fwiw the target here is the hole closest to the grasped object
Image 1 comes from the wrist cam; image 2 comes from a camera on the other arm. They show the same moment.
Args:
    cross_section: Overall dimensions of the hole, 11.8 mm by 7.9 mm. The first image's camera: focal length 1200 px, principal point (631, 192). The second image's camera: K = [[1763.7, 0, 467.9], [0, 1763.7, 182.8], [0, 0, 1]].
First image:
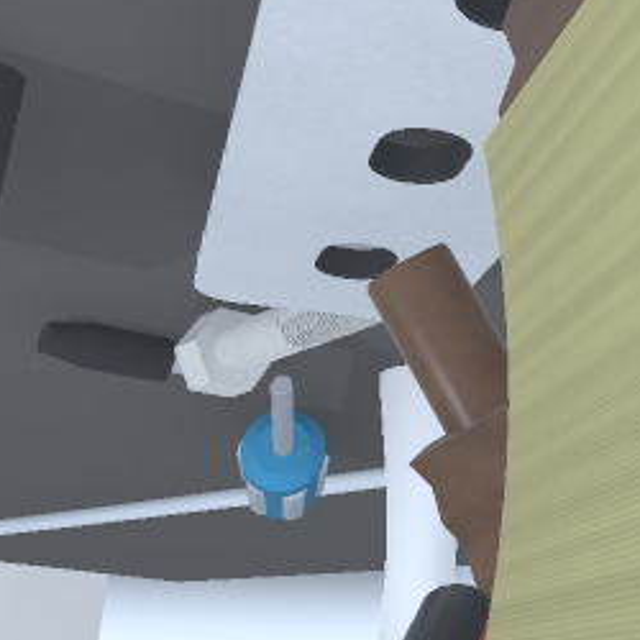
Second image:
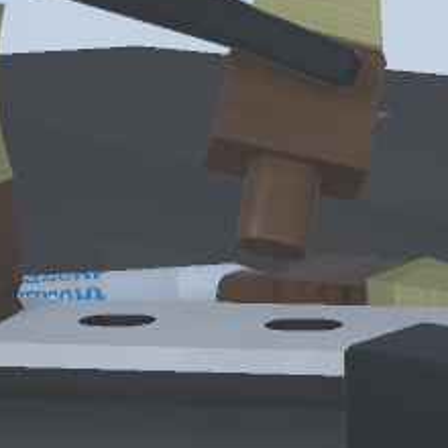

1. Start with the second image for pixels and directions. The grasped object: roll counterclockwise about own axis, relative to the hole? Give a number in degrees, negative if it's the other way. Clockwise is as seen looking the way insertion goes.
20
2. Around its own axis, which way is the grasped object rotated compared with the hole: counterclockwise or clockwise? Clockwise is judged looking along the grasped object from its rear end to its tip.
counterclockwise
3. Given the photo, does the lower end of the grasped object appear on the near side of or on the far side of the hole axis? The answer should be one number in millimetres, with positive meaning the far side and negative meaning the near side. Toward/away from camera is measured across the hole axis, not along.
0
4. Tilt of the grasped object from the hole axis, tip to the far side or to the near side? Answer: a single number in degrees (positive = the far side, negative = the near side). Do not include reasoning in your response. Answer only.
-33
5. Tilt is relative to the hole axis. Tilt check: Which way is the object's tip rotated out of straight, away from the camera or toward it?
The tip is rotated 33° toward the camera.
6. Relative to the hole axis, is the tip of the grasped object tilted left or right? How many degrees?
11° left
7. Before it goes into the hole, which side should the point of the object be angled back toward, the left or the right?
It should be angled back toward the right.
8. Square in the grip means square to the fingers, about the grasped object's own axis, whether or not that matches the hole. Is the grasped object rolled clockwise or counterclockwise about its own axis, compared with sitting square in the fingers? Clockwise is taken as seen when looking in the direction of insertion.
clockwise
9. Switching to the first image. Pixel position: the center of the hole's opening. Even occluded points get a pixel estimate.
(420, 157)
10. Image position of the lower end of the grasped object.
(407, 267)
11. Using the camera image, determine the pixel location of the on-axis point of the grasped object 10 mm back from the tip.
(466, 371)
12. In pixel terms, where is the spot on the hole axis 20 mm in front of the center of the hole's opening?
(403, 372)
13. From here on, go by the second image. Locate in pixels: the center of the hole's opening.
(303, 324)
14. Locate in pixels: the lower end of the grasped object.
(270, 248)
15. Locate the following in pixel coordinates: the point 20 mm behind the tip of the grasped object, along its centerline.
(292, 135)
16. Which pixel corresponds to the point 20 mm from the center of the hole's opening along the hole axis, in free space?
(300, 199)
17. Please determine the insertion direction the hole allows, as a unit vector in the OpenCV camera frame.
[0.01, 0.99, 0.15]
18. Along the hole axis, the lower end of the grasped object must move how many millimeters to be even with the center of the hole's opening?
12 mm
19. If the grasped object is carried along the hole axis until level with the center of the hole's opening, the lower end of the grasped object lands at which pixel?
(272, 325)
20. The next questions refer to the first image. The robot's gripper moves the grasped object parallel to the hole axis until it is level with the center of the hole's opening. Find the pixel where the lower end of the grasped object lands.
(418, 134)
